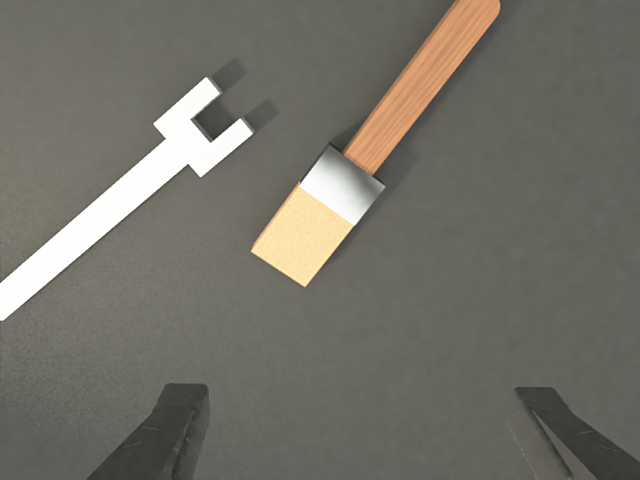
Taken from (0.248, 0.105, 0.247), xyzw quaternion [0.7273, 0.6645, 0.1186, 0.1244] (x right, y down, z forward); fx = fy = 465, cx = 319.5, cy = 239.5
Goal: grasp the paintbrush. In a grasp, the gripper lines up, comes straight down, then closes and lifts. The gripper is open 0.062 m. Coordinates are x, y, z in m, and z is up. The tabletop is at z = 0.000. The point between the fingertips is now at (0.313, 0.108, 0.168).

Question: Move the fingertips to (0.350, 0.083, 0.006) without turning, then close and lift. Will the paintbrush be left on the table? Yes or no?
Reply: Yes
